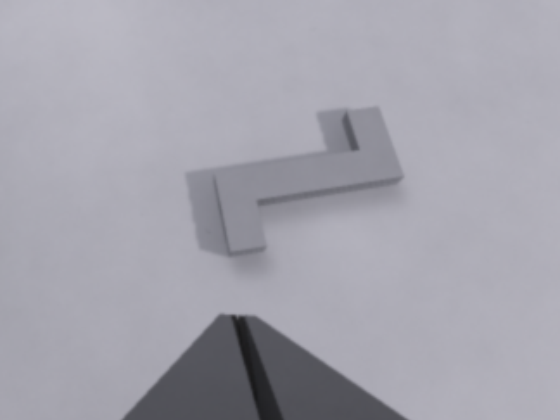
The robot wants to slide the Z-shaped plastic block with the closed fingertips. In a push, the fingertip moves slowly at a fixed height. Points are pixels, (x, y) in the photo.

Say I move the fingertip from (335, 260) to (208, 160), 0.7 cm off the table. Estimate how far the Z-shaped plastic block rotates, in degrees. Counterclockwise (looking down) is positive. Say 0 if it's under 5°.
-30
